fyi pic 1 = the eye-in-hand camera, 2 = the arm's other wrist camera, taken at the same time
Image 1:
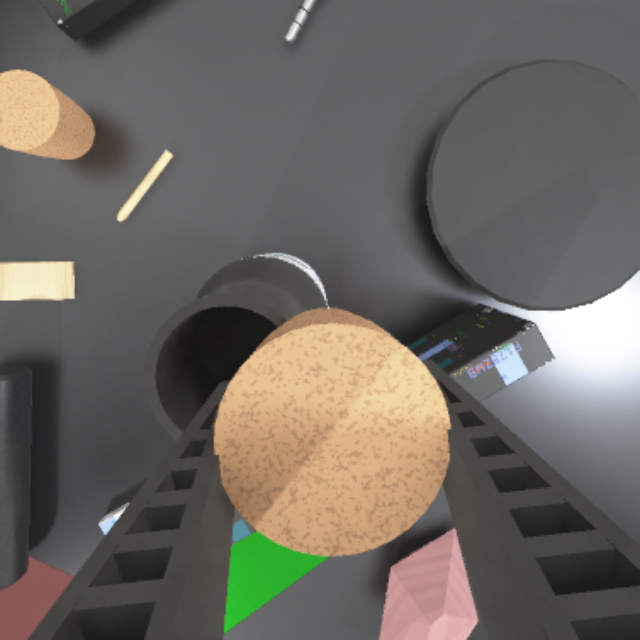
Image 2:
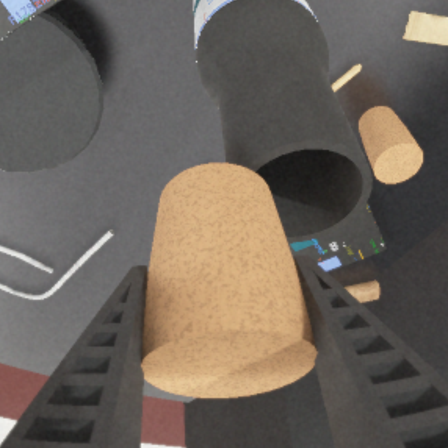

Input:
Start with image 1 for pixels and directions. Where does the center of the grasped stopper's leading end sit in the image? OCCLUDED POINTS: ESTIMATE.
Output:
(326, 369)

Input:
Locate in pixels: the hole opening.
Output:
(227, 376)

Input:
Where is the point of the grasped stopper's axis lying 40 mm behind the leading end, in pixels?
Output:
(332, 429)

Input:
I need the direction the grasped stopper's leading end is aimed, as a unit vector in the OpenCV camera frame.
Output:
[-0.03, -0.06, 1.00]

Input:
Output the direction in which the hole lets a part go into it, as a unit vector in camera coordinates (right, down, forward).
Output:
[-0.03, -0.06, 1.00]

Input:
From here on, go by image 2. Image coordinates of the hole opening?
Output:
(303, 197)

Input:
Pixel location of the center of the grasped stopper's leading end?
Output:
(215, 204)

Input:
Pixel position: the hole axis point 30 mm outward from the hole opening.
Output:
(327, 292)

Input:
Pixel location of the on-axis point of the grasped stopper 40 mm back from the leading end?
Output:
(227, 346)

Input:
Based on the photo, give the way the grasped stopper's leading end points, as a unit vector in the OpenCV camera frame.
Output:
[-0.07, -0.69, 0.72]

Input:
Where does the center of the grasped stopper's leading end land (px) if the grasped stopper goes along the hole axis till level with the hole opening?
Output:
(215, 201)

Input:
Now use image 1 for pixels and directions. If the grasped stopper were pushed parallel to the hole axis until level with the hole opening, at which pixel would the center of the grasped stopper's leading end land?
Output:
(326, 368)

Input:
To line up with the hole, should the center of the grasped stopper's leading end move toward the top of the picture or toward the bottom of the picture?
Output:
down

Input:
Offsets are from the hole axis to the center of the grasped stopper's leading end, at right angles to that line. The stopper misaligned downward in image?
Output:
No

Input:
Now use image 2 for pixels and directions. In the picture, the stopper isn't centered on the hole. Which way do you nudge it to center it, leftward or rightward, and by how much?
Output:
Rightward, 22.8 mm

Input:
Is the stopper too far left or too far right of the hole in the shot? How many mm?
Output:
Left, 22.8 mm

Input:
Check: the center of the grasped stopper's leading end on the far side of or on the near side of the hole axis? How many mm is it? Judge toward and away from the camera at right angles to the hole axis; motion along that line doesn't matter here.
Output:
near side, 4.3 mm
